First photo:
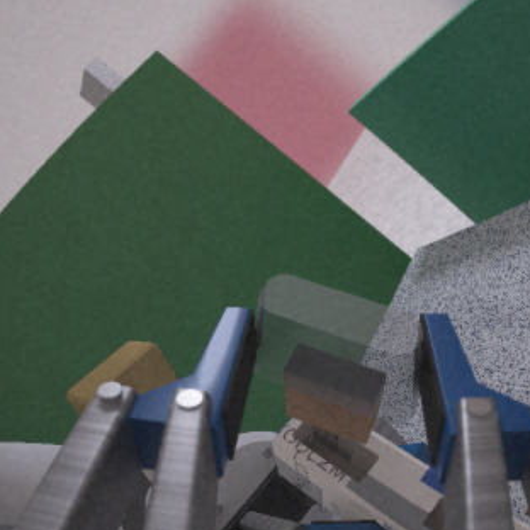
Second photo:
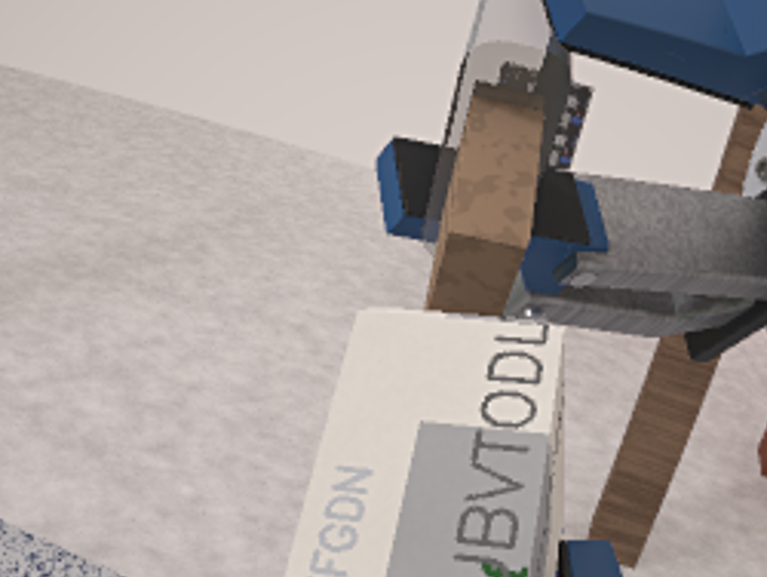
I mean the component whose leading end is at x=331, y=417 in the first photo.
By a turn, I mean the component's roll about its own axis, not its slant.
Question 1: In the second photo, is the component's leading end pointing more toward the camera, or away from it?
toward
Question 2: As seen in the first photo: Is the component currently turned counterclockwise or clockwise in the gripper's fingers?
clockwise
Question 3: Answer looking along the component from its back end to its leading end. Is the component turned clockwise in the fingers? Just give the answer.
yes
